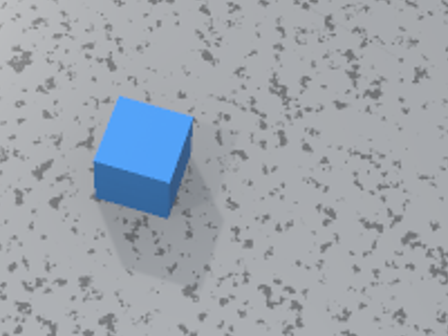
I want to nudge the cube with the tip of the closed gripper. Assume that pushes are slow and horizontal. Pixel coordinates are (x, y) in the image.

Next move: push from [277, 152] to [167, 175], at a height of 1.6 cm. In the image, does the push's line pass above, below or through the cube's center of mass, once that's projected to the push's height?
Below it

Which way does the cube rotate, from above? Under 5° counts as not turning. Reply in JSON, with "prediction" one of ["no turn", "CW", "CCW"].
{"prediction": "CW"}
